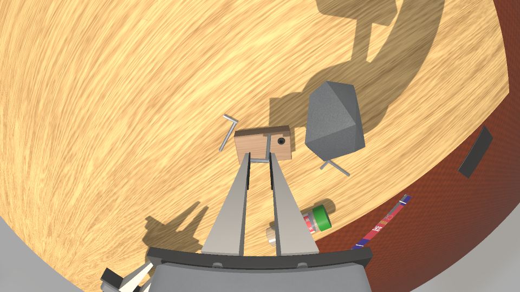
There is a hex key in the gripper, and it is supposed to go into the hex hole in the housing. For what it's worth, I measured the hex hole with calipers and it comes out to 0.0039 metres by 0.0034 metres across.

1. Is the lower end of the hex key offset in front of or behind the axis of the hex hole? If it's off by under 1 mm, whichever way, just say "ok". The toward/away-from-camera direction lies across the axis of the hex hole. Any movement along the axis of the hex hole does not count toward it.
in front
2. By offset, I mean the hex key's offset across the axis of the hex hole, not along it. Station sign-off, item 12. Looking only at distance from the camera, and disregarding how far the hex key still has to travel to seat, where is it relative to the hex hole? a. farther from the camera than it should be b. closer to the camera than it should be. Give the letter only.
b
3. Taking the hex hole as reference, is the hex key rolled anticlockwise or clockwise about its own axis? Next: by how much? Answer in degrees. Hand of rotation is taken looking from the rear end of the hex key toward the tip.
Unclear from this view: probably between 48° clockwise and 29° anticlockwise. A closer look or another angle would help.
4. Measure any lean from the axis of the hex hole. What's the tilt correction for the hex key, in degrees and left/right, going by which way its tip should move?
6° left
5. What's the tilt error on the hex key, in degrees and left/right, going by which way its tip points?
6° right
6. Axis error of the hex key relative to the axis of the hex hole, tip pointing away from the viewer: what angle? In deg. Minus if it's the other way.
-6
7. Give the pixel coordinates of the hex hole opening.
(281,141)
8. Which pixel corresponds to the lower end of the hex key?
(269,135)
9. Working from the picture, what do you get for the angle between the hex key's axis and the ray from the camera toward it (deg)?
32
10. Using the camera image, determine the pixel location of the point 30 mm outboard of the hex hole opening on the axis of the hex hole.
(284,158)
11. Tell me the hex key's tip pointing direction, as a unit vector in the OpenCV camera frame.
[0.08, -0.58, 0.81]
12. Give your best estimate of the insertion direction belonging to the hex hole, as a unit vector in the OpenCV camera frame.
[0.00, -0.48, 0.88]
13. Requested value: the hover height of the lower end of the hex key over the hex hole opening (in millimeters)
1.5
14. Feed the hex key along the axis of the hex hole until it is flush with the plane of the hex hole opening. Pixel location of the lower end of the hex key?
(269,134)
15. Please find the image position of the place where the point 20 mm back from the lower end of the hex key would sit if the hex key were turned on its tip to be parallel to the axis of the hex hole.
(270,145)
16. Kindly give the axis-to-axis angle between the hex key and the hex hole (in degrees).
8
